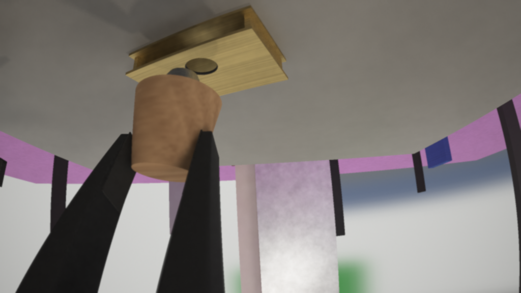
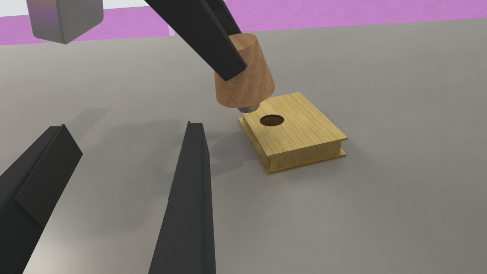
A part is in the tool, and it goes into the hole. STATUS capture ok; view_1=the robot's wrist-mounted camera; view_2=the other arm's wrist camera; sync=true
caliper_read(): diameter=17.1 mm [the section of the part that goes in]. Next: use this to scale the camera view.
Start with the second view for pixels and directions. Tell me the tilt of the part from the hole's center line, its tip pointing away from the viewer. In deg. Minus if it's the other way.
6
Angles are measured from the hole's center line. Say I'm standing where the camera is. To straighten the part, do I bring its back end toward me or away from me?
Away
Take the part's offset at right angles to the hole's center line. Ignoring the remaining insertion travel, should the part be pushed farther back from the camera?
Yes.
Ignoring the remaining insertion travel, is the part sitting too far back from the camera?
No.
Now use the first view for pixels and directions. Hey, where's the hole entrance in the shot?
(201, 66)
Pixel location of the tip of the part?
(183, 76)
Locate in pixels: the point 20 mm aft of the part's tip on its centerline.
(175, 113)
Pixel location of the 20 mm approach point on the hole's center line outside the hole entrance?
(200, 100)
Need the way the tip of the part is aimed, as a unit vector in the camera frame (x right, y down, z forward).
[0.06, -0.93, 0.37]
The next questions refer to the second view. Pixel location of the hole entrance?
(271, 120)
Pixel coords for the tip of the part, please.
(249, 107)
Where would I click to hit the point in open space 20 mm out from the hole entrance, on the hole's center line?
(270, 95)
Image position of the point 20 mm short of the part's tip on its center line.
(243, 82)
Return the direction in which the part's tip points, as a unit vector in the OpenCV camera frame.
[0.20, 0.78, 0.59]
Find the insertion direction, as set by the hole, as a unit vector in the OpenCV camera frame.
[0.09, 0.85, 0.52]
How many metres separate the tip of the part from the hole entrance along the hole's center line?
0.0138 m
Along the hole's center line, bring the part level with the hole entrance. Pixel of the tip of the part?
(250, 124)
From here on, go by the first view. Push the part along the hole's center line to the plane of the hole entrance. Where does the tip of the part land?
(185, 52)
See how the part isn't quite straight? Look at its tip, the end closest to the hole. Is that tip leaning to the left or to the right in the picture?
Right
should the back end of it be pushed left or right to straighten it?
right
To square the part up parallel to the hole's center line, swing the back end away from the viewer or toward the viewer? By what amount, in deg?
4° away
